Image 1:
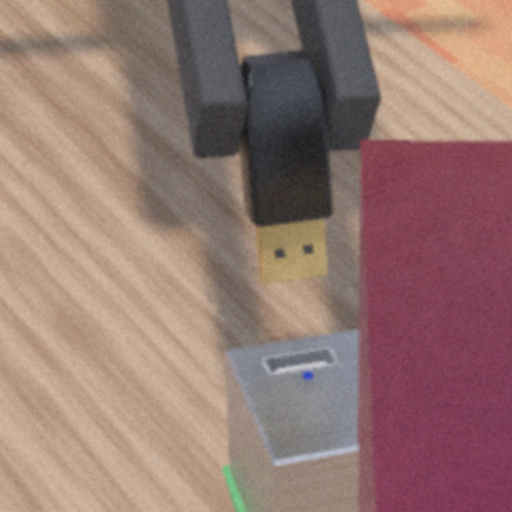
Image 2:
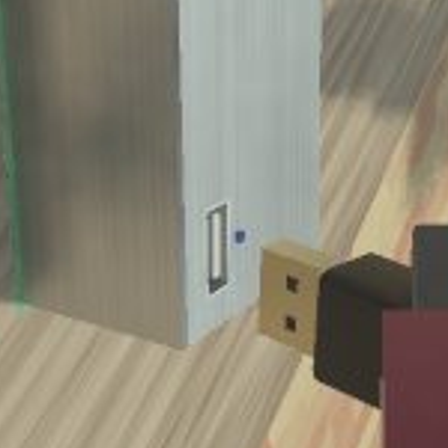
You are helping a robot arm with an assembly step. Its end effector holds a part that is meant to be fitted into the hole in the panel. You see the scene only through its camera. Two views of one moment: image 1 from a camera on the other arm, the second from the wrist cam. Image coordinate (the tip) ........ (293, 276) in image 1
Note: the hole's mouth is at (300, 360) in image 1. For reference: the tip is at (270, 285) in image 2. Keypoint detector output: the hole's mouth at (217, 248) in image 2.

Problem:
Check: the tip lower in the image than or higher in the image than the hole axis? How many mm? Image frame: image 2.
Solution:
Lower, 2.9 mm
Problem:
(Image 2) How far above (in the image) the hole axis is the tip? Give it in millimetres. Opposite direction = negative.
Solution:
-2.9
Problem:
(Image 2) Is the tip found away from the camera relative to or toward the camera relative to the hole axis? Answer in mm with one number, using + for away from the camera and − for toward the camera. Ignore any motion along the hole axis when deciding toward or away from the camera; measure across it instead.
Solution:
-7.2
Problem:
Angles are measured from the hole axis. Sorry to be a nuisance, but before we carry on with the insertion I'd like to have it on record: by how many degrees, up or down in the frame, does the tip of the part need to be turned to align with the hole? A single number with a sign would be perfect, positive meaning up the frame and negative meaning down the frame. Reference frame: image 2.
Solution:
-6°
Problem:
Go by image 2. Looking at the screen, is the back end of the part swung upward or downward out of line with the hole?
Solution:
downward
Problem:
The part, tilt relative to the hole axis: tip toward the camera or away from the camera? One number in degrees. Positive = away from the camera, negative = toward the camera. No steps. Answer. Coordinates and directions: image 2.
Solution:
9
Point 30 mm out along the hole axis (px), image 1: (300, 218)
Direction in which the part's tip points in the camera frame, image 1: [0.05, 0.93, 0.37]
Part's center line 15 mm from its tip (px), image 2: (360, 322)
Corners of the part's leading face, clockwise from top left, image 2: (260, 245), (285, 237), (280, 322), (255, 333)
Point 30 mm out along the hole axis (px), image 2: (413, 298)
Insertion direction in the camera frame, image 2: [-0.89, -0.18, 0.42]
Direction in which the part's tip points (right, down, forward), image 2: [-0.78, -0.25, 0.57]
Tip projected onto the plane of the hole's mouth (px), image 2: (183, 262)
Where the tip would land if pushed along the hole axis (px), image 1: (294, 337)
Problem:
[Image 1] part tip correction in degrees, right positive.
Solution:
-4
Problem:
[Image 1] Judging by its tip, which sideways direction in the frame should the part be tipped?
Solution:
Left
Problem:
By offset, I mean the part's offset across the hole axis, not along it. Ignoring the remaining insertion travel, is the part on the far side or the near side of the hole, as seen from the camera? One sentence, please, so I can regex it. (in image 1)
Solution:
It is on the far side.
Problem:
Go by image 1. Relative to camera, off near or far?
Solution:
Far
